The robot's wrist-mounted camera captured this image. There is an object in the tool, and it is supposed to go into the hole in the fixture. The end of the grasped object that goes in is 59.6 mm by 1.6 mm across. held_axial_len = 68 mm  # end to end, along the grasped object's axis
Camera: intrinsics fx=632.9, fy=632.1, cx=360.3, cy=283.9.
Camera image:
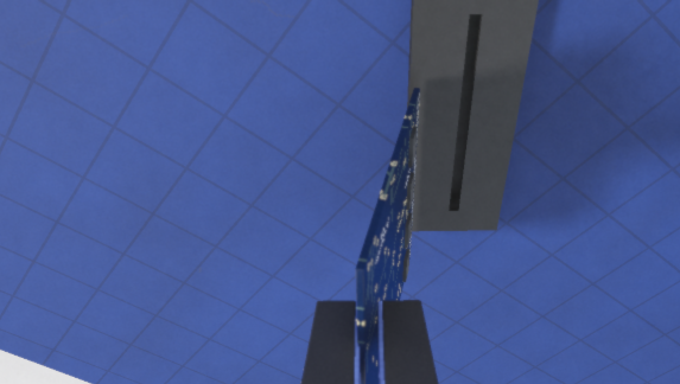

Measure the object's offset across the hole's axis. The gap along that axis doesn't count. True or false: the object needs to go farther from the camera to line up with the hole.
False
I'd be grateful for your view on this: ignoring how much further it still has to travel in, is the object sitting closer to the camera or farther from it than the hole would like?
farther
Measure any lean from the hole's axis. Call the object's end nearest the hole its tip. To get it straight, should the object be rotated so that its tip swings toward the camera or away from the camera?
Toward the camera
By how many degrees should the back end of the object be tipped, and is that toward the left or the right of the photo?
12°, toward the right.
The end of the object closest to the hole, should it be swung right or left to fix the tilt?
It should be swung left.
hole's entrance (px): (463, 124)
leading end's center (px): (412, 181)
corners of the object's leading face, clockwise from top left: (414, 90), (420, 91), (410, 254), (405, 253)
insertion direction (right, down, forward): [0.00, -0.72, 0.69]
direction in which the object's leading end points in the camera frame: [0.22, -0.70, 0.68]
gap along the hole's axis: 3.5 mm
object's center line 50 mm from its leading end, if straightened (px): (423, 310)
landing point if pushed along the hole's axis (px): (411, 174)
